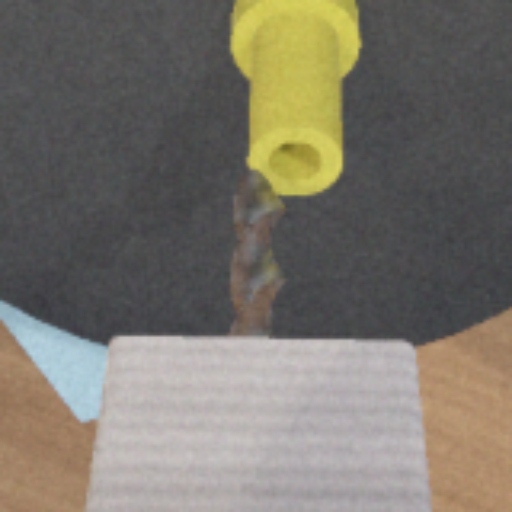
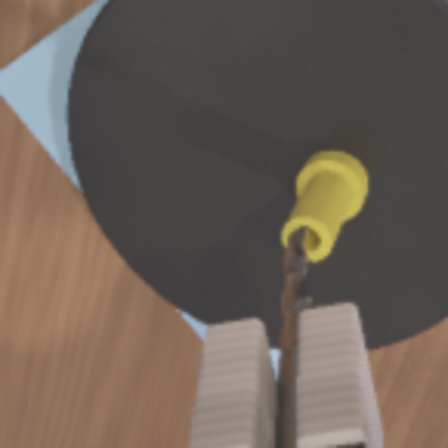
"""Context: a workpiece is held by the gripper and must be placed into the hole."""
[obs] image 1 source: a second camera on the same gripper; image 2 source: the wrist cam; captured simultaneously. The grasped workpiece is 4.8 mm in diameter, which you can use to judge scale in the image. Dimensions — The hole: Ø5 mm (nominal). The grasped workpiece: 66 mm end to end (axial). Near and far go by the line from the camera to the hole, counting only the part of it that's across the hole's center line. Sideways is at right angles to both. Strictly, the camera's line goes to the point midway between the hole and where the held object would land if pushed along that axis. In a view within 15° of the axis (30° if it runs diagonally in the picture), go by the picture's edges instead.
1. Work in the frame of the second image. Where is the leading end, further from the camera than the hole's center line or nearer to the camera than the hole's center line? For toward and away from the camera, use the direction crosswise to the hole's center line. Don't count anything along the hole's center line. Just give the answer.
nearer
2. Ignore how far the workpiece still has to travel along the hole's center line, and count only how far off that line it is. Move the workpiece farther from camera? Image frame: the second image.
Yes
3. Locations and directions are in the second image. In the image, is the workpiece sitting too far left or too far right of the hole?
Left
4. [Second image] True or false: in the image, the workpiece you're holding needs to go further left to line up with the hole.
False
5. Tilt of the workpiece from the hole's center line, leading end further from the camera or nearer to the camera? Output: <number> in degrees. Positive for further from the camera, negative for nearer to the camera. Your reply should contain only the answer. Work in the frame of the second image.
8
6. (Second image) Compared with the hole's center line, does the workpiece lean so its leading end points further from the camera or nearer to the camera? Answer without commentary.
further
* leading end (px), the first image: [260, 187]
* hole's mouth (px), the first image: [295, 161]
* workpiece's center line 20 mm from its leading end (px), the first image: [257, 303]
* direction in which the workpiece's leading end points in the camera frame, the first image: [0.01, -0.46, 0.89]
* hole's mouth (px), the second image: [306, 239]
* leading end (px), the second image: [298, 234]
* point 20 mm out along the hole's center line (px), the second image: [275, 304]
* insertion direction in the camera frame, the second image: [0.25, -0.49, 0.84]
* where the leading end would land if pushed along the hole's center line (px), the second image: [303, 223]
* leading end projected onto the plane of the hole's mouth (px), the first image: [260, 160]
